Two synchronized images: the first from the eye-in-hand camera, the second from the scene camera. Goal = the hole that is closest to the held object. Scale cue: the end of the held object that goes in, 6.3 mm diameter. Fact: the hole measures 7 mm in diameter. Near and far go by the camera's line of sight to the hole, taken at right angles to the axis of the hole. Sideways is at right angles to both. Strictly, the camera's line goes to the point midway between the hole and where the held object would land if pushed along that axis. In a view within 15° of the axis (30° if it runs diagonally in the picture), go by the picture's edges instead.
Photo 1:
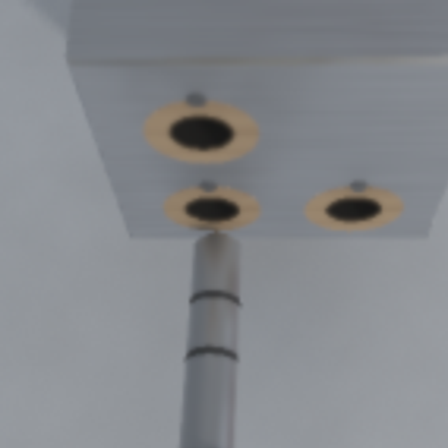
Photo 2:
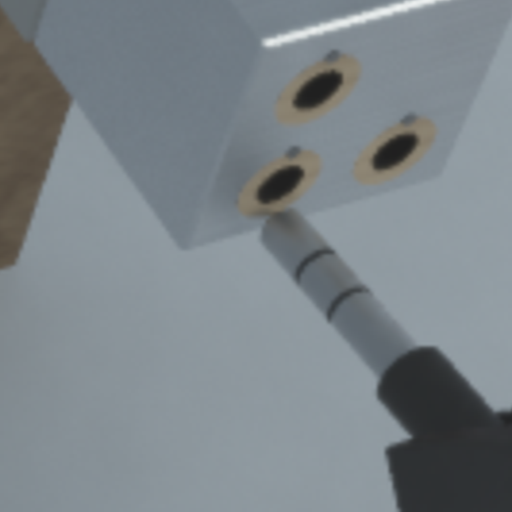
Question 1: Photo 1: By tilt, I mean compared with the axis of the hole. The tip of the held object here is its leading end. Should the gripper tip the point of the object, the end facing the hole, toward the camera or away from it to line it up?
Toward the camera
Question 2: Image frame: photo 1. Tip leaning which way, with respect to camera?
Away from the camera.
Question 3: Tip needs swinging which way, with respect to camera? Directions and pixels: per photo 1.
Toward the camera.
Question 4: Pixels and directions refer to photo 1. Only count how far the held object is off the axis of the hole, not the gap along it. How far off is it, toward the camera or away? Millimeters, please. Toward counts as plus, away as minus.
-5.9 mm
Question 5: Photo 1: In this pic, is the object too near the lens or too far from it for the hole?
Too far
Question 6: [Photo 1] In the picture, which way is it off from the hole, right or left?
right
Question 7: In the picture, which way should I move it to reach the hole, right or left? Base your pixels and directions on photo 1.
left
